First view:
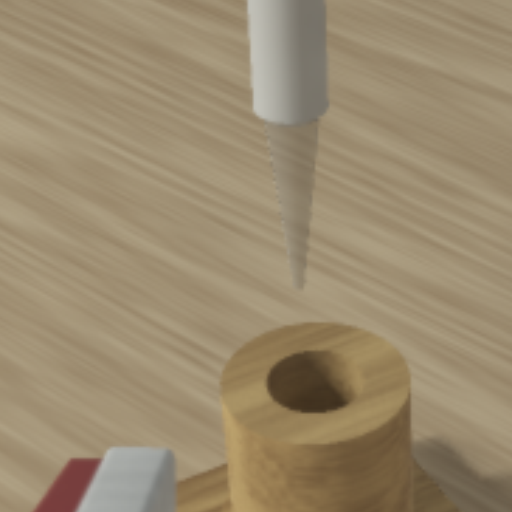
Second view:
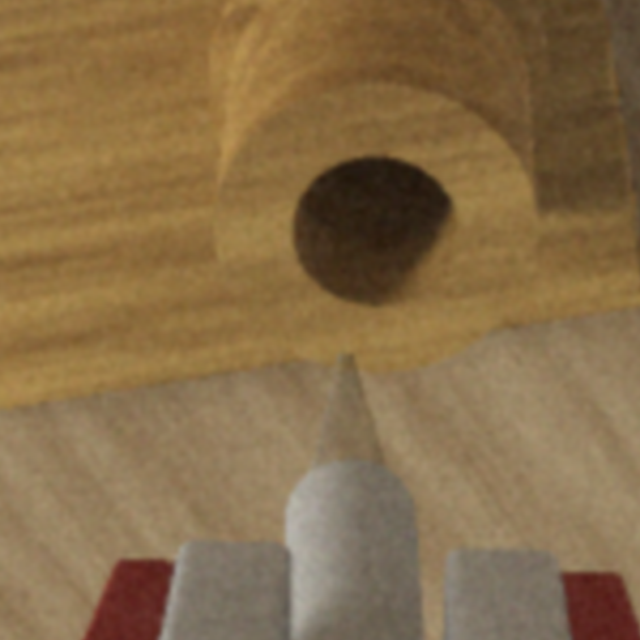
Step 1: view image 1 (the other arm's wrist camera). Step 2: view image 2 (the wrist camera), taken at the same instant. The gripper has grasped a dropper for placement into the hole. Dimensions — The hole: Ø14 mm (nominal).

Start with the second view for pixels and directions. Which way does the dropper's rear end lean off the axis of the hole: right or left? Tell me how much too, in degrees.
Right, 2 degrees
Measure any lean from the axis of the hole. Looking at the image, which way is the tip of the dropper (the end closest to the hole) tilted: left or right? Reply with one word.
left
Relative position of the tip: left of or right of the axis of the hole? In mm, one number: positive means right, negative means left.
-2
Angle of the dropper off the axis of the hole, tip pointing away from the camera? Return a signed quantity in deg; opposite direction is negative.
+5
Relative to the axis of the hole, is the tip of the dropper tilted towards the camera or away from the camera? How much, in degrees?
Away, 5 degrees
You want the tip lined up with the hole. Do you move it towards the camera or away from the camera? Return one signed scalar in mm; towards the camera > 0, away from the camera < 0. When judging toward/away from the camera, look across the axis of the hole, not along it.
+2
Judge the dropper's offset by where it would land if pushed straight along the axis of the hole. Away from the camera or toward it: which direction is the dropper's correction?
Toward the camera.
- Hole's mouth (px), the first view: (315, 381)
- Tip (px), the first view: (298, 287)
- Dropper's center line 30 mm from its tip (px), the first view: (289, 76)
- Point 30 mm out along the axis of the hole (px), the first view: (305, 200)
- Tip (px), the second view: (345, 361)
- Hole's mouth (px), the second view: (375, 232)
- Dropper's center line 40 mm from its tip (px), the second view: (354, 614)
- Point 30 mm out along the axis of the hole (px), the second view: (370, 419)
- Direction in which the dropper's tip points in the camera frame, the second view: [-0.03, -0.53, 0.85]
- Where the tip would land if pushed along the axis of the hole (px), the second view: (350, 252)
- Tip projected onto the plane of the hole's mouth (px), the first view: (305, 392)
